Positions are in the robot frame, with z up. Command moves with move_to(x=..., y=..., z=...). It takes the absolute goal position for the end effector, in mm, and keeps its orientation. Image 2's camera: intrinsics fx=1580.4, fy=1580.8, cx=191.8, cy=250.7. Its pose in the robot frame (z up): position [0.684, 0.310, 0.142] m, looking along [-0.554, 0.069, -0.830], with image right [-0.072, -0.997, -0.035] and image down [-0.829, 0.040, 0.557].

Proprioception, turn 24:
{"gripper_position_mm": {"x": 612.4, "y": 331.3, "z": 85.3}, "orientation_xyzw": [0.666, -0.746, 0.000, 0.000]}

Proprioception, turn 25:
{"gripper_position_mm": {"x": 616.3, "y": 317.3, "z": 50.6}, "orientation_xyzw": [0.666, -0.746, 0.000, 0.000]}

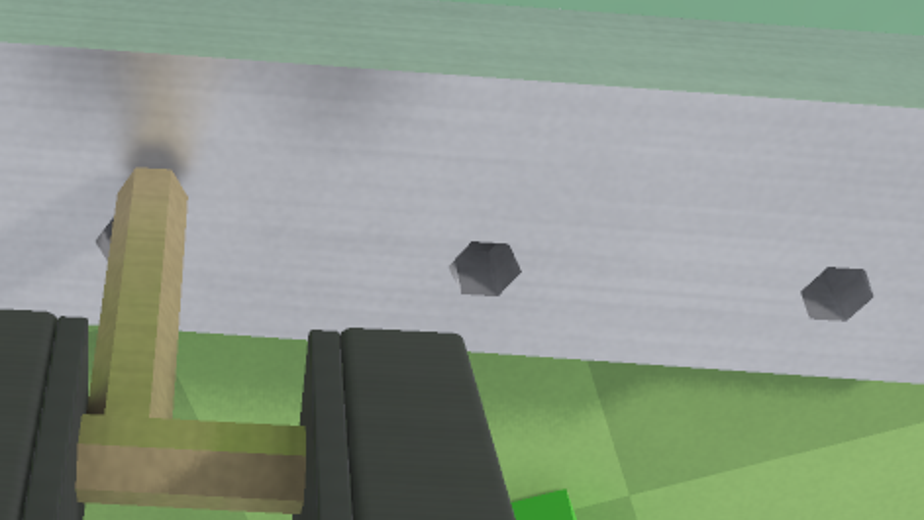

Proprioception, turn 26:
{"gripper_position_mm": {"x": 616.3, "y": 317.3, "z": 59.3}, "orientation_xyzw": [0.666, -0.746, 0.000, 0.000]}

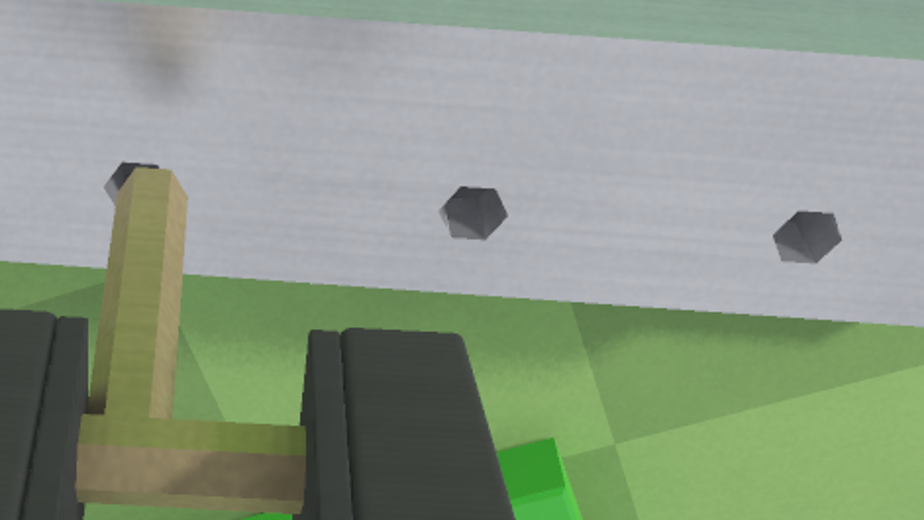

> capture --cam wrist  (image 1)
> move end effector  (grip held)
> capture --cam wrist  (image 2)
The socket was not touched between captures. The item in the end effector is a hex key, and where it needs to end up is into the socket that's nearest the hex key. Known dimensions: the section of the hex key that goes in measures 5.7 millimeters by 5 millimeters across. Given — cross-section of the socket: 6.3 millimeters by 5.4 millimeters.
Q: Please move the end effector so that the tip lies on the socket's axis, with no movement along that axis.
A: move_to(x=610.3, y=319.7, z=59.3)

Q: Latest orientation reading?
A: [0.666, -0.746, 0.000, 0.000]

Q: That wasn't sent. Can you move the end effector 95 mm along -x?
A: move_to(x=521.3, y=317.3, z=59.3)

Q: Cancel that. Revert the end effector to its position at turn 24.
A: move_to(x=612.4, y=331.3, z=85.3)
